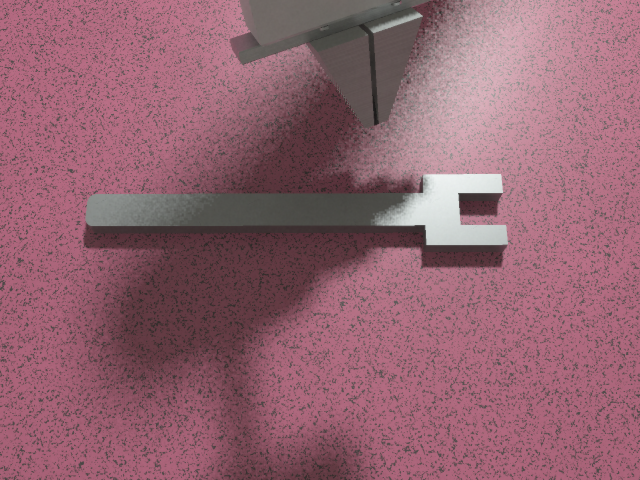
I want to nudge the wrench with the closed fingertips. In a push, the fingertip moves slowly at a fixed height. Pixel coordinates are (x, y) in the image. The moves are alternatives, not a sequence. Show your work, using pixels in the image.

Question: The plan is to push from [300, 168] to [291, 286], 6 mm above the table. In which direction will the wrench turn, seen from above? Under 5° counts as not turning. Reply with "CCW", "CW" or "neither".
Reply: Center of mass: [315, 213]
Looking along the push, its line passes 9 mm right of the center of mass.
Pushing on the right turns it counterclockwise.
Answer: CCW

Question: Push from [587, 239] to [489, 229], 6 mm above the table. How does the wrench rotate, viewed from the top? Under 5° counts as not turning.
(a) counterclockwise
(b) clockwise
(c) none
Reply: Center of mass: [315, 213]
The line of the push goes through the center of mass.
That leaves almost no lever to turn it.
Answer: c
